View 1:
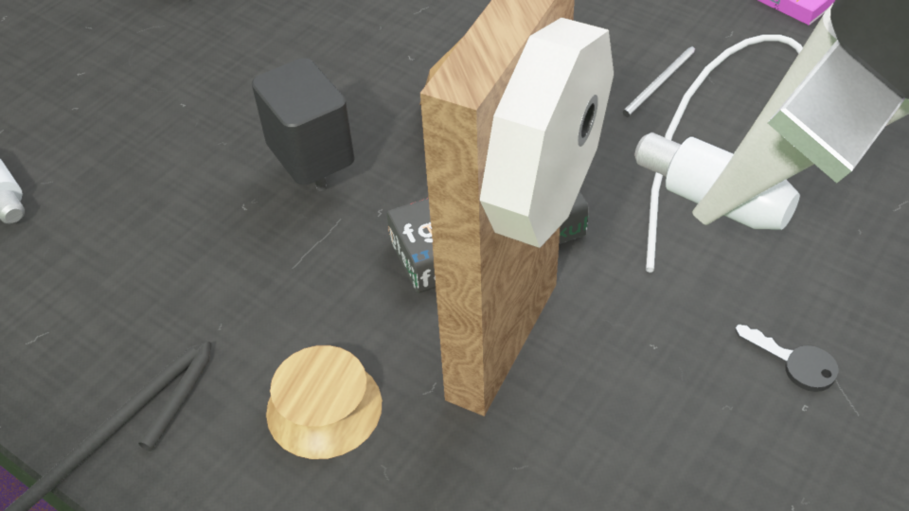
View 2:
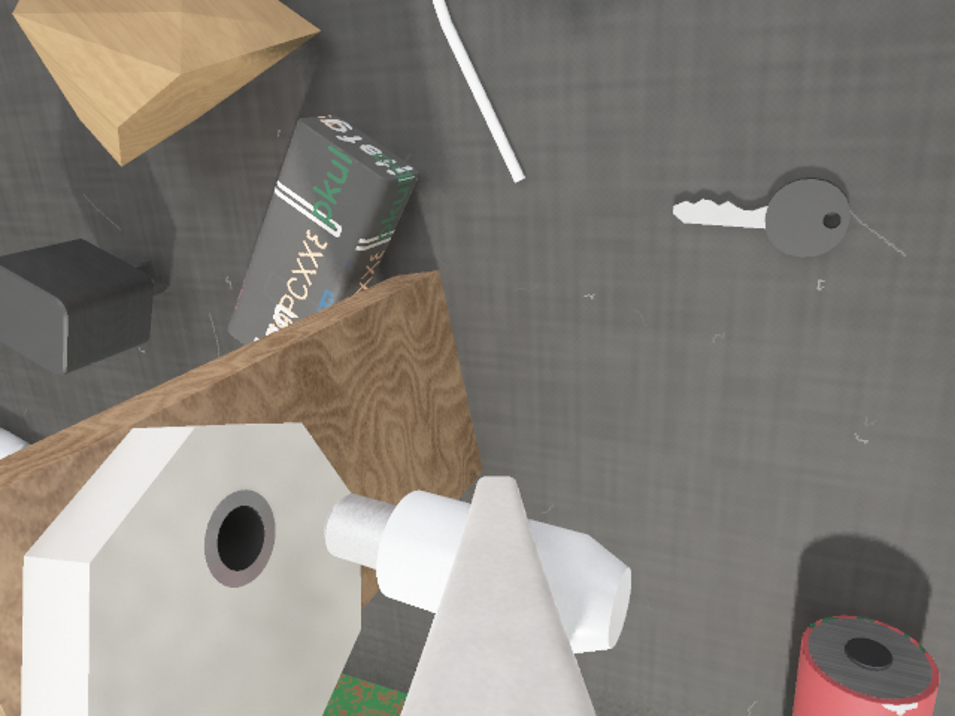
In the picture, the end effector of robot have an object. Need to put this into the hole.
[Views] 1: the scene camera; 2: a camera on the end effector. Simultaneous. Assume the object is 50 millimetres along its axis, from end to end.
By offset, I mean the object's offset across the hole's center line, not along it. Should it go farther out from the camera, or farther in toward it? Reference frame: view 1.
Farther in toward the camera, 4 mm.

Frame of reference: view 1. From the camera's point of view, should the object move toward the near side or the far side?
Toward the near side.

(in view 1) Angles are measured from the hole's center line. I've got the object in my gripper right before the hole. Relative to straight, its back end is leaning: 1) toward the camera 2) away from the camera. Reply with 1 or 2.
1

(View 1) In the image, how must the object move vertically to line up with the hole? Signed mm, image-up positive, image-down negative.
+3 mm

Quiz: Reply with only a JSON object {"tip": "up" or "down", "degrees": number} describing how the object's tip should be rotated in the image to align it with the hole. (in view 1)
{"tip": "down", "degrees": 6}

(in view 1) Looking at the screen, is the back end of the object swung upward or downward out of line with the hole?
downward
